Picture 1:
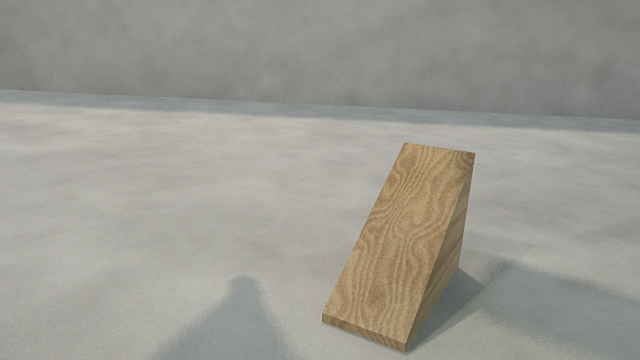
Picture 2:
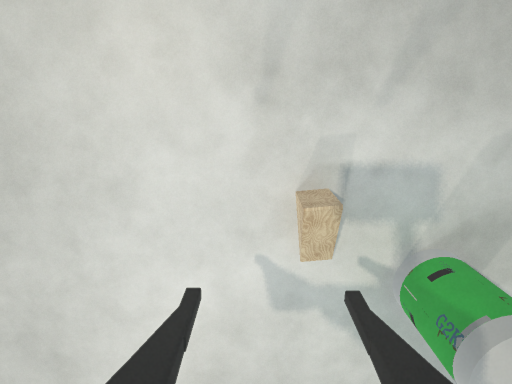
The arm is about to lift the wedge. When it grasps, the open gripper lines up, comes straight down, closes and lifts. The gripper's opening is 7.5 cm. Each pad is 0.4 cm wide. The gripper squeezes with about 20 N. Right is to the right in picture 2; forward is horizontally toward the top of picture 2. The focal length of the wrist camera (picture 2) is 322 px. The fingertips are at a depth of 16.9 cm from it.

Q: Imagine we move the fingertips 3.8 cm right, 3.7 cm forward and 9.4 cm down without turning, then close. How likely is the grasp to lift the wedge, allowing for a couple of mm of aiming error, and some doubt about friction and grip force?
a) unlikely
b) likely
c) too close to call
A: a

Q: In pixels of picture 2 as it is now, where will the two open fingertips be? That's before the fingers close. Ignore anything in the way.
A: [269, 183] and [365, 185]
